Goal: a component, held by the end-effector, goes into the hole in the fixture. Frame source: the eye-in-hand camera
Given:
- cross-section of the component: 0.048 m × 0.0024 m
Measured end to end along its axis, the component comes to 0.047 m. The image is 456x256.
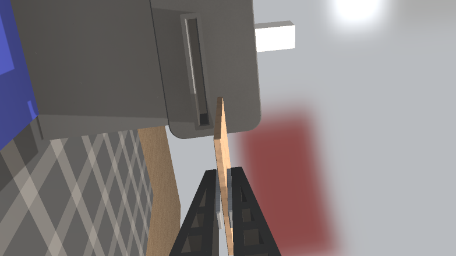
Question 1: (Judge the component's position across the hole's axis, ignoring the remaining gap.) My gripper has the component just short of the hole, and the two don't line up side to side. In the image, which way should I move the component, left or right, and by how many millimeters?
Left, 9 mm

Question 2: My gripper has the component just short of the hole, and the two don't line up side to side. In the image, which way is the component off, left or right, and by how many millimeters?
Right, 9 mm

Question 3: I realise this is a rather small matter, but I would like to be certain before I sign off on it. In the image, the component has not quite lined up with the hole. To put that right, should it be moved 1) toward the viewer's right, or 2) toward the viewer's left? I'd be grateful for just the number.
2

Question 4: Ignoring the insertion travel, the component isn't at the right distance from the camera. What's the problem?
It's too far from the camera.

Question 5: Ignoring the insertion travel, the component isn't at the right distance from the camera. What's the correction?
Bring it closer to the camera.

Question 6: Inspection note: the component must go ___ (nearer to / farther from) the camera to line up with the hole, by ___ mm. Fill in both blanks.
Nearer to, 35 mm

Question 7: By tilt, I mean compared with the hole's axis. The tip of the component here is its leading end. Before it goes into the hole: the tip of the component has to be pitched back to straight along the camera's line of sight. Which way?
Away from the lens

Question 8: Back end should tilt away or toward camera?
toward

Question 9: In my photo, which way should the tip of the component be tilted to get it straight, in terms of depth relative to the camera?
Away from the camera

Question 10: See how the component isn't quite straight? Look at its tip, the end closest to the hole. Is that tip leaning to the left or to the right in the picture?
Right
